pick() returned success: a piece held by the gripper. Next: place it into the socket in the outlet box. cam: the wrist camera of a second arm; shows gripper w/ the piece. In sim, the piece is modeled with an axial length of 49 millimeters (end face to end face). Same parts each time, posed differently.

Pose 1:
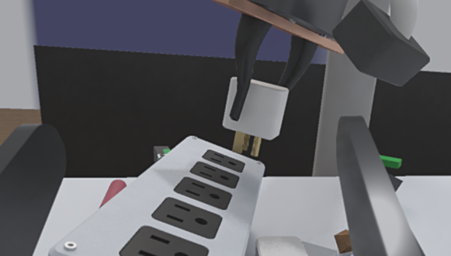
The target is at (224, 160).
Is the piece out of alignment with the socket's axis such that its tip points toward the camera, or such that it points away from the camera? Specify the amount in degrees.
toward, 0.2 deg
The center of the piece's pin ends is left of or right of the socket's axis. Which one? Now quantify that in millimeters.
right, 12.7 mm
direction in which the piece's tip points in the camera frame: [-0.22, 0.93, 0.29]
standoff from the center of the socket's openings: 11.3 mm

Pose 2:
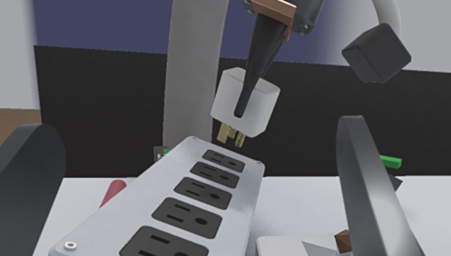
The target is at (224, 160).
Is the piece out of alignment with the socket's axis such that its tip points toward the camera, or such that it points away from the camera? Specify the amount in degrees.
away, 12.0 deg
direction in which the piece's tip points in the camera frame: [-0.35, 0.81, 0.47]
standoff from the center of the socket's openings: 11.7 mm

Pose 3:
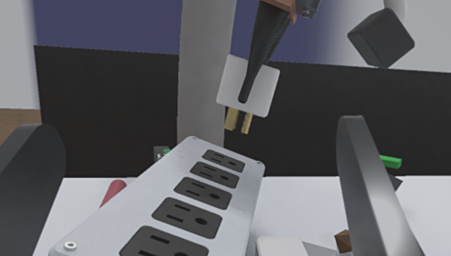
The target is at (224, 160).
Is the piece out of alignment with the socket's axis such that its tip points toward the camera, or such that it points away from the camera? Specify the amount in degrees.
toward, 3.9 deg
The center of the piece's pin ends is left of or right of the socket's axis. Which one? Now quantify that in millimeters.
right, 0.6 mm
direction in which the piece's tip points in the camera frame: [-0.29, 0.93, 0.22]
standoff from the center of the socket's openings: 21.2 mm

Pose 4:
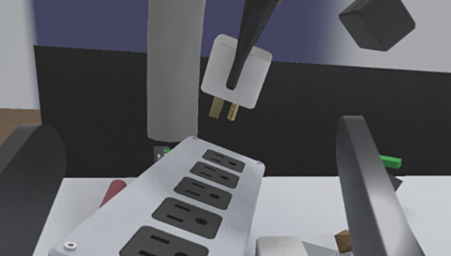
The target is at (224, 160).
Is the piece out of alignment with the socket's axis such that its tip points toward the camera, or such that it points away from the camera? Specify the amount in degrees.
away, 11.9 deg
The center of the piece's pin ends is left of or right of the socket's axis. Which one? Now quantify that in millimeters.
left, 11.6 mm
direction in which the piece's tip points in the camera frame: [-0.35, 0.81, 0.47]
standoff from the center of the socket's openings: 29.7 mm

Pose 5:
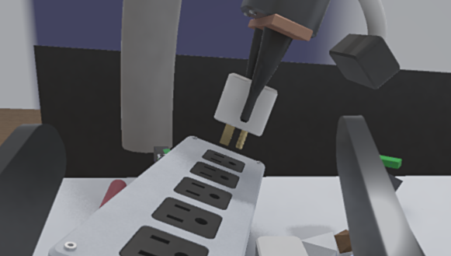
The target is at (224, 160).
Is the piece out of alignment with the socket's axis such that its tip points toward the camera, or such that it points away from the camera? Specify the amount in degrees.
toward, 1.8 deg
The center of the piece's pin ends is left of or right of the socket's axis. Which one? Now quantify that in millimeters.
right, 0.7 mm
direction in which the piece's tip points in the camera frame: [-0.37, 0.90, 0.25]
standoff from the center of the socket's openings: 7.7 mm

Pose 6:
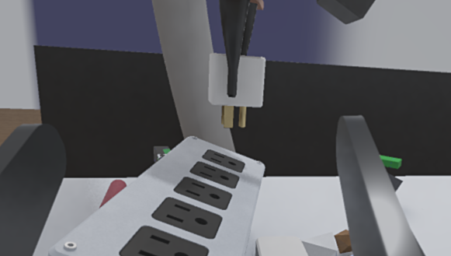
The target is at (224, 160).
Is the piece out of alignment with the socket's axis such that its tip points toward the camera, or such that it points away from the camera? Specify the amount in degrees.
toward, 1.6 deg
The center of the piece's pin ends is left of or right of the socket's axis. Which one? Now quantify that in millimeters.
left, 2.0 mm
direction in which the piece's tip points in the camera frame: [-0.08, 0.96, 0.28]
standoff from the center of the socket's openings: 23.1 mm

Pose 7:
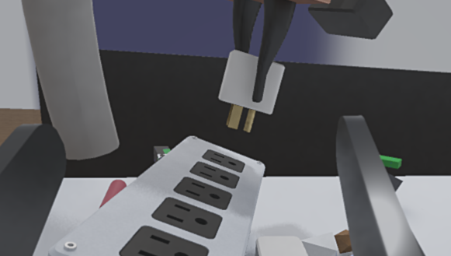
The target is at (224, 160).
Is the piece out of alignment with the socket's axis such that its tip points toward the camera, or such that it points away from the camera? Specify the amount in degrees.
toward, 8.1 deg
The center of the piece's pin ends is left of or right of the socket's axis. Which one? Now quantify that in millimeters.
right, 1.7 mm
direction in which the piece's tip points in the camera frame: [-0.27, 0.95, 0.15]
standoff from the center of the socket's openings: 24.8 mm
